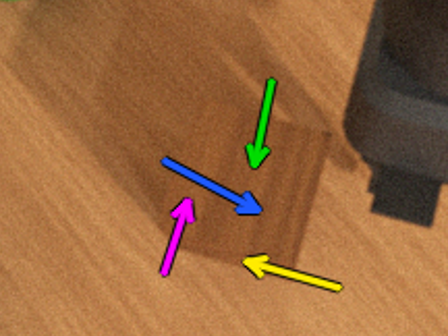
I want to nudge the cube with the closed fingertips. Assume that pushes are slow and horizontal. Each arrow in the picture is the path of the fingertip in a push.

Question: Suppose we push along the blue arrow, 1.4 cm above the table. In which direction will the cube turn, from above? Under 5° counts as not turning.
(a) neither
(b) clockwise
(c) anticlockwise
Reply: a
